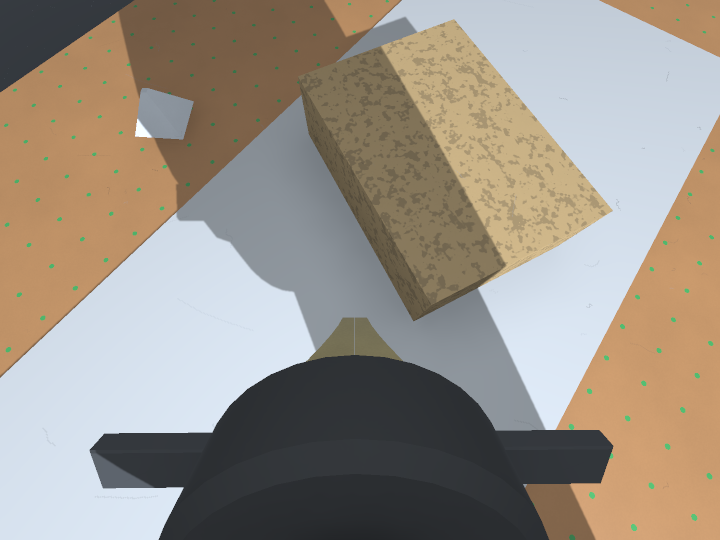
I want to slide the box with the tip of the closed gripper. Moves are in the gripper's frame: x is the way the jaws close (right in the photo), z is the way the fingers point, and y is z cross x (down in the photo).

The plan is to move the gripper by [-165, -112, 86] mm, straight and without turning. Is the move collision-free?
Yes

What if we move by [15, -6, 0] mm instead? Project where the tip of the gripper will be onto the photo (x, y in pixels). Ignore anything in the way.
[387, 314]
